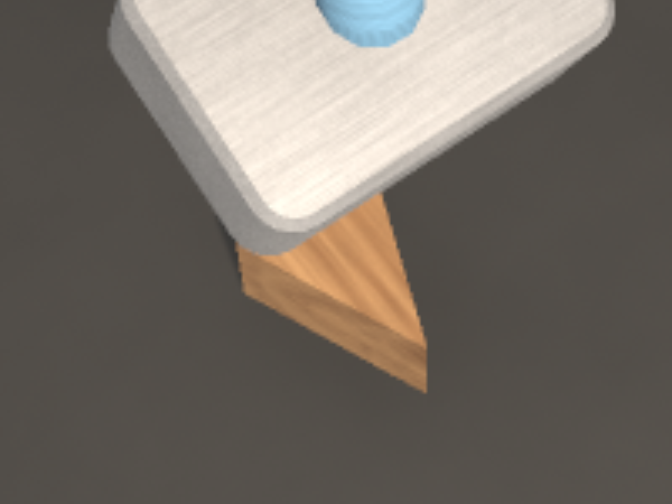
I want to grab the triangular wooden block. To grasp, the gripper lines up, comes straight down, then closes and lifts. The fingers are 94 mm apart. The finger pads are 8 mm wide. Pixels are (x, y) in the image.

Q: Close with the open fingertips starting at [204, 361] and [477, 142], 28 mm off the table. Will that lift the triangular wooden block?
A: Yes.
